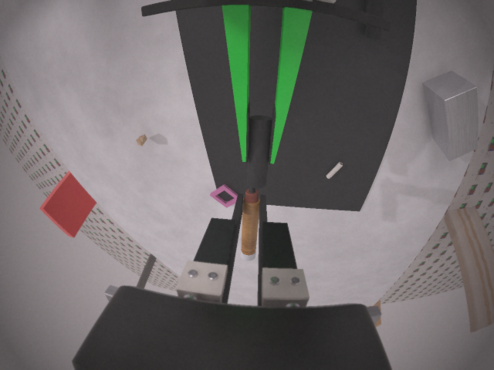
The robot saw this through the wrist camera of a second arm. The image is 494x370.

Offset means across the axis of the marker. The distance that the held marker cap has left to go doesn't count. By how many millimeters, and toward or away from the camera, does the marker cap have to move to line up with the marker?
8.1 mm away from the camera.
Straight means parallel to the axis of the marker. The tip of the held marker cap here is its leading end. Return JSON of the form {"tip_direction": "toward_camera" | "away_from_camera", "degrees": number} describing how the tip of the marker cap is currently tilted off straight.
{"tip_direction": "away_from_camera", "degrees": 5}
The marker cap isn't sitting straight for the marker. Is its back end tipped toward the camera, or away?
Toward
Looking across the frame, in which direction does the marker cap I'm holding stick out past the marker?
To the right.
